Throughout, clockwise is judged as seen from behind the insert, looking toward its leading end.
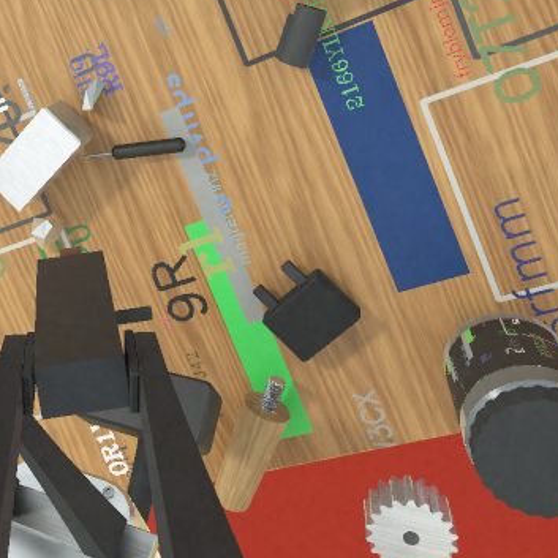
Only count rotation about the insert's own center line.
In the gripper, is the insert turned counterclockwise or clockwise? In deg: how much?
Counterclockwise, 7°
